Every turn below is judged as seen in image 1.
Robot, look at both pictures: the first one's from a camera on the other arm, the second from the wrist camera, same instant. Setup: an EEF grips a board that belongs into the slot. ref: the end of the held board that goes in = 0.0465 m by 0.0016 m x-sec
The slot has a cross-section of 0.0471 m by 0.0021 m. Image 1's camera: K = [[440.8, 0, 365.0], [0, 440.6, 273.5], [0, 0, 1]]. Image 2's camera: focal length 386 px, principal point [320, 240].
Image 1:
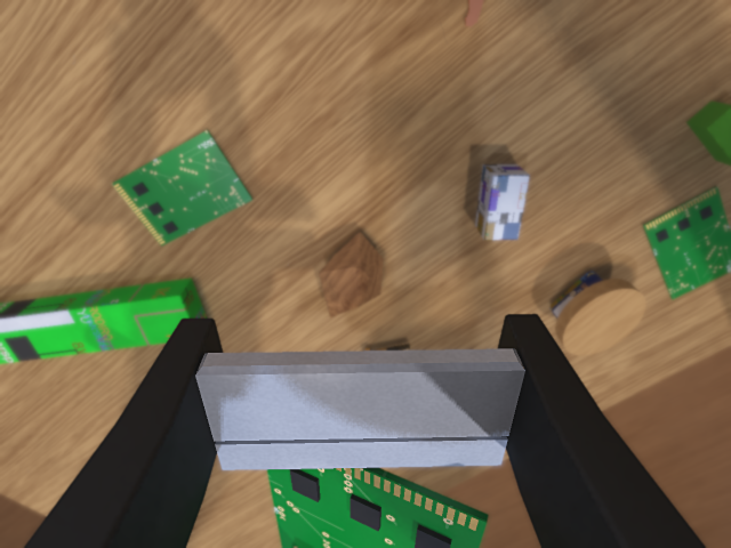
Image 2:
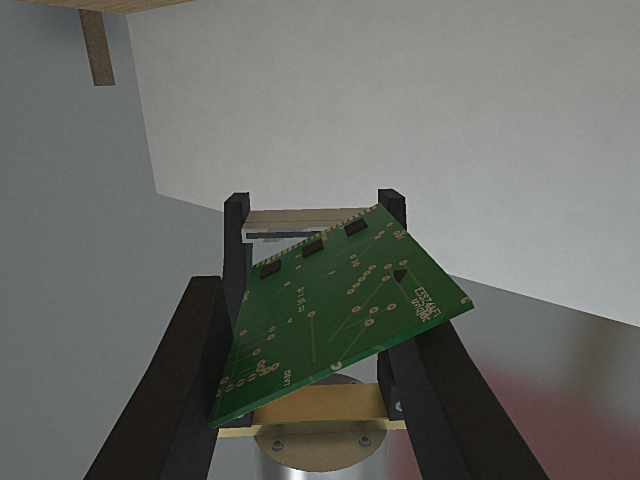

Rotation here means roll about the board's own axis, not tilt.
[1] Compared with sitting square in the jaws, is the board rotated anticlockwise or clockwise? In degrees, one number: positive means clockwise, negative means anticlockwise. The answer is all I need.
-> 26
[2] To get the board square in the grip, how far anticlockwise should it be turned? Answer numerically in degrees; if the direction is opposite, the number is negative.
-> 26
